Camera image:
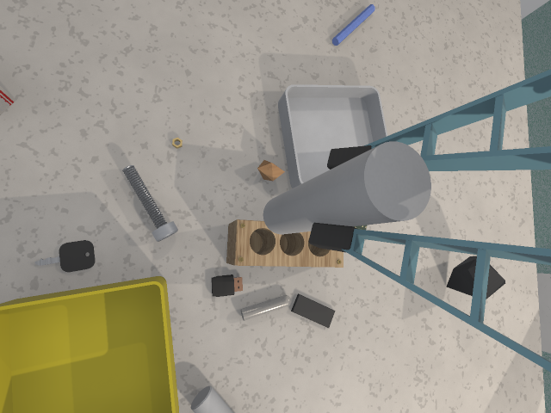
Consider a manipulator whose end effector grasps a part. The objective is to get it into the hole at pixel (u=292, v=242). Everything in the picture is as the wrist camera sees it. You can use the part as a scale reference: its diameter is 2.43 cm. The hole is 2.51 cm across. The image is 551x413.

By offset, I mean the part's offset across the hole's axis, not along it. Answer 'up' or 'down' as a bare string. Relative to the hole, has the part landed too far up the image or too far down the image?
up

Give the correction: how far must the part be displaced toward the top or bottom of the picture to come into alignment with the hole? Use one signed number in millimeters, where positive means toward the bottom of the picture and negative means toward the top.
+21.9 mm

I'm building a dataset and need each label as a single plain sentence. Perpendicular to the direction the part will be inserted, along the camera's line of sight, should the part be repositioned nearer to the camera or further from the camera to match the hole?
It should be repositioned further from the camera.

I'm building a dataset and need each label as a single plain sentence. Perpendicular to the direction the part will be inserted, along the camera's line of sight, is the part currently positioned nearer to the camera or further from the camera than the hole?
It is positioned nearer to the camera.

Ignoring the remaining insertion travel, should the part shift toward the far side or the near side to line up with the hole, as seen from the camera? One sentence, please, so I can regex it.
It should shift toward the far side.
